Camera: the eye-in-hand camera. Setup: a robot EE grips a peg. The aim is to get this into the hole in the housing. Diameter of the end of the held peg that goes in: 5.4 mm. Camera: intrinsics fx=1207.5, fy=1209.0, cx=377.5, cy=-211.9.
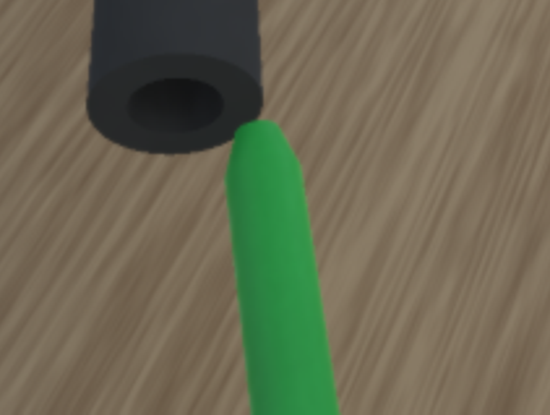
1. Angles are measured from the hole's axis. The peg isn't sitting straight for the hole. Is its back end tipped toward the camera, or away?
Away
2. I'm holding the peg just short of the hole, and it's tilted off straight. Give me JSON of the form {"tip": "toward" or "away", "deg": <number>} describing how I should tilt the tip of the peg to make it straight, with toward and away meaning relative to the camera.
{"tip": "away", "deg": 7}
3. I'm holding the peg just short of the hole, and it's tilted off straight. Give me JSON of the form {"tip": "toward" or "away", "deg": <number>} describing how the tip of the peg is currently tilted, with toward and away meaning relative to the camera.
{"tip": "toward", "deg": 7}
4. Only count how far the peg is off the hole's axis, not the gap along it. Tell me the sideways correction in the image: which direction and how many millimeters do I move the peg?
Left, 5.9 mm
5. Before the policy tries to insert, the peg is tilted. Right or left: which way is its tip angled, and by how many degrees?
Left, 5 degrees
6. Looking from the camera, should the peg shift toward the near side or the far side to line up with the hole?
Far side
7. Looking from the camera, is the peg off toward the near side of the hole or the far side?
Near side
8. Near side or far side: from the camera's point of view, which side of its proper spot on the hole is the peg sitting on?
Near side
